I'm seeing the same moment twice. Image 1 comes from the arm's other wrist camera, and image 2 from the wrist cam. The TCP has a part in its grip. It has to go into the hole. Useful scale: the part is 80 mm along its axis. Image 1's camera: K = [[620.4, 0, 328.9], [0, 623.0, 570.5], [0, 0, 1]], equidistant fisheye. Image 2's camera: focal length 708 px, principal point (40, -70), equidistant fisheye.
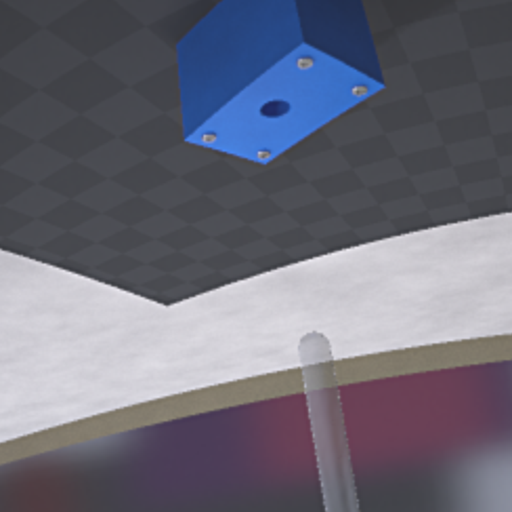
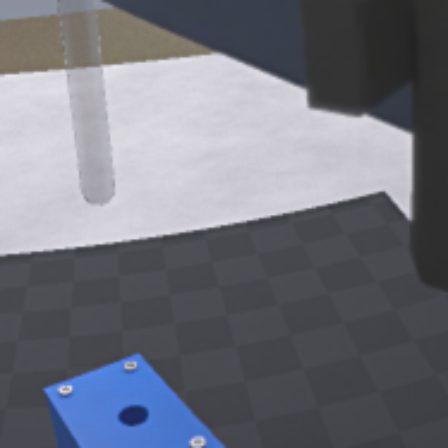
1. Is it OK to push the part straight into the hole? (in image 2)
No. Swing the part's rear end 2° left and 2° to the far side, pivoting on its tip. Then slide it straight in.
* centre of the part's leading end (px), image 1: (311, 333)
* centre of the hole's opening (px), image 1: (275, 109)
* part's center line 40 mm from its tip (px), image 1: (337, 479)
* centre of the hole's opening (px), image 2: (133, 415)
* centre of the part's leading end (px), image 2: (99, 202)
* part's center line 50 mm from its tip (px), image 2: (77, 11)
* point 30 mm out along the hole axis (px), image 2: (122, 341)
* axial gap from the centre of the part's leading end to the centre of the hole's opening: 75.4 mm
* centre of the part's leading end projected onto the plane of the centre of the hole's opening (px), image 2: (133, 415)
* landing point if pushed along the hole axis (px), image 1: (275, 109)
